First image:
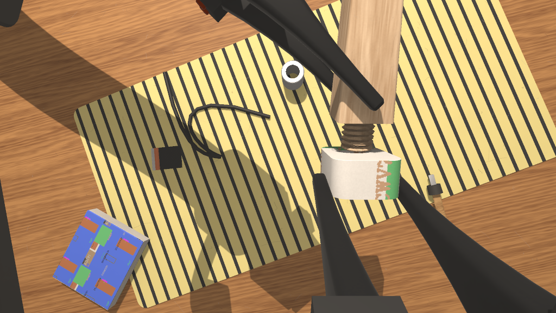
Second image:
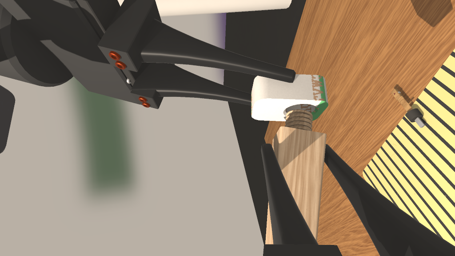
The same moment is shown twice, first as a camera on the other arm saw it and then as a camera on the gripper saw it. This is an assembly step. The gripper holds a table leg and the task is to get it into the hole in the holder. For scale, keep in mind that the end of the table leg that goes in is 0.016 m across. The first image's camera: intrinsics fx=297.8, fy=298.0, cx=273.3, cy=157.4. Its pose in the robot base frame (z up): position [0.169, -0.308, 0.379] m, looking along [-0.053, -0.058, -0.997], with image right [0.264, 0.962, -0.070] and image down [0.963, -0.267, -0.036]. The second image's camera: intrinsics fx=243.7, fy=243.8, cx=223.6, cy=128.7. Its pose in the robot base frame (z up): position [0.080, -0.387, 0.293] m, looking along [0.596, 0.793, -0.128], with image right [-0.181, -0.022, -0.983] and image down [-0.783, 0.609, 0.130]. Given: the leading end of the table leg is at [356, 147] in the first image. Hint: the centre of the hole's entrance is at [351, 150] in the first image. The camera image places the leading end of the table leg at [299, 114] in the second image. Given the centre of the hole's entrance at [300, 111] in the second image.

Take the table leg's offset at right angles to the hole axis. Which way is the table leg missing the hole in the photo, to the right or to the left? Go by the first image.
It's missing it to the right.
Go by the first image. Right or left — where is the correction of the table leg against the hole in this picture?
Left
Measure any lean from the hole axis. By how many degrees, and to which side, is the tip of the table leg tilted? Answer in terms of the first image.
3° to the left
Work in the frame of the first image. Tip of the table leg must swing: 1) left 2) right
2
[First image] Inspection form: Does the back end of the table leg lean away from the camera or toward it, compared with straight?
The back end leans 8° toward the camera.
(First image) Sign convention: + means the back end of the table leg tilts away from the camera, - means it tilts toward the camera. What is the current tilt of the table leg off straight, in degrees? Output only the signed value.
-8
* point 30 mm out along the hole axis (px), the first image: [354, 88]
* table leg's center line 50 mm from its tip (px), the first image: [366, 41]
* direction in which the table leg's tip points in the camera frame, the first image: [-0.01, 0.95, 0.31]
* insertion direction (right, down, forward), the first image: [0.00, 0.98, 0.17]
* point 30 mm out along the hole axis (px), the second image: [304, 160]
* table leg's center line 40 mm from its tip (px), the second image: [294, 179]
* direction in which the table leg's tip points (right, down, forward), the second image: [0.18, -0.92, 0.36]
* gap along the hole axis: 1.2 mm
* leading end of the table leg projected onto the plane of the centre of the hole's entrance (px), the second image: [299, 113]
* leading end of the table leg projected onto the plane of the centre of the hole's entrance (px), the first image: [356, 150]
